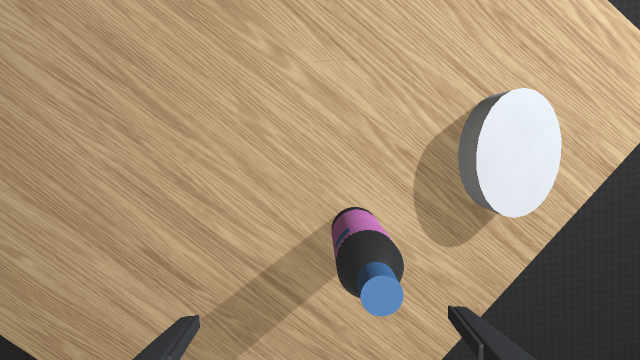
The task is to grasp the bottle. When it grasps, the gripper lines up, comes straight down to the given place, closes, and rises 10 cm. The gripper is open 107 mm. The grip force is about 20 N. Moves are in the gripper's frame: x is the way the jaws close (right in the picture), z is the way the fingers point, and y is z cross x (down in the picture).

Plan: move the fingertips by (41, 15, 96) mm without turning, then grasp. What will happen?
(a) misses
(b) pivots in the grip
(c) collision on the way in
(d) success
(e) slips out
e

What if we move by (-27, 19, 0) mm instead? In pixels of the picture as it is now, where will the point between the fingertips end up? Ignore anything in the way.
(264, 358)

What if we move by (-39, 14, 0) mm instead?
(236, 350)
